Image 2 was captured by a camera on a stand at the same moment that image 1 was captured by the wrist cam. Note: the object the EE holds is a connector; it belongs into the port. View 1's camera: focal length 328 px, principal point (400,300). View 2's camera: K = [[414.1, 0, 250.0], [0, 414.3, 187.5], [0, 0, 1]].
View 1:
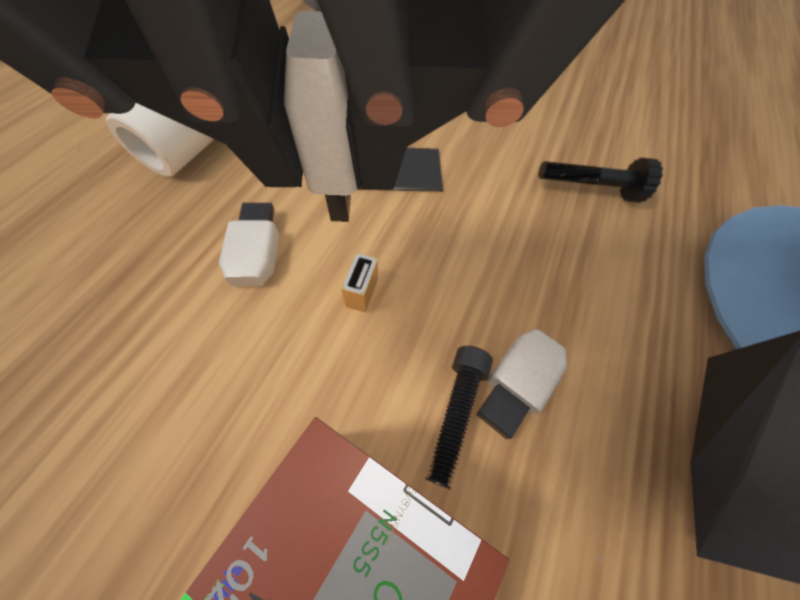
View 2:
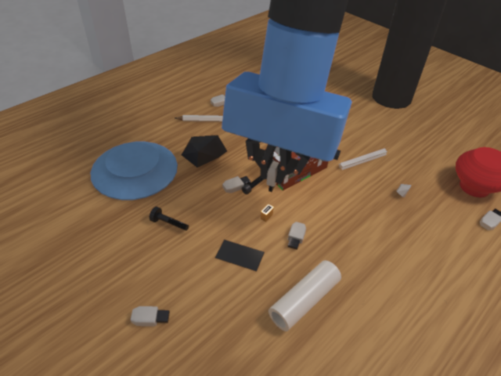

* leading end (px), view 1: (341,202)
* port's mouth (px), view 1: (360,273)
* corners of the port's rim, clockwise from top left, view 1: (359,256), (372,260), (361,290), (346,286)
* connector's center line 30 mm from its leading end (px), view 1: (321,79)
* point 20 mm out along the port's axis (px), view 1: (356,237)
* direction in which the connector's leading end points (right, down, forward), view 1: [-0.05, 0.42, 0.91]
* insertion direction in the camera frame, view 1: [-0.05, 0.45, 0.89]
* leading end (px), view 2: (271,188)
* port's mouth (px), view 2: (267,209)
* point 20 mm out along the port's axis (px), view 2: (268,198)
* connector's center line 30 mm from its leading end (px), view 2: (273,169)
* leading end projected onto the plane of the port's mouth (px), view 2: (269,209)
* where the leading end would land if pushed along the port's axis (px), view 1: (352,276)

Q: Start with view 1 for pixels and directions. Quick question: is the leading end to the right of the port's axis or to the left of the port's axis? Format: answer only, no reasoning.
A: left

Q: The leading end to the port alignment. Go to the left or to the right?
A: right

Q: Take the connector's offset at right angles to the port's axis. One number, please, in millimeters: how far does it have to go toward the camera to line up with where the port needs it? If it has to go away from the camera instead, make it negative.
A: -1.0 mm

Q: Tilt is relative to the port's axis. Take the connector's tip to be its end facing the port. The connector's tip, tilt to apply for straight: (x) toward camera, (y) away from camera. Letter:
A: x

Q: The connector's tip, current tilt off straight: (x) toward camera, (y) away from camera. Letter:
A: y

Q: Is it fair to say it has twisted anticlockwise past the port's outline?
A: Yes

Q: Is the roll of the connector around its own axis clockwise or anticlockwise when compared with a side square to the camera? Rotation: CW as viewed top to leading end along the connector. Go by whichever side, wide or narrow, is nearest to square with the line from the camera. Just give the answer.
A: clockwise
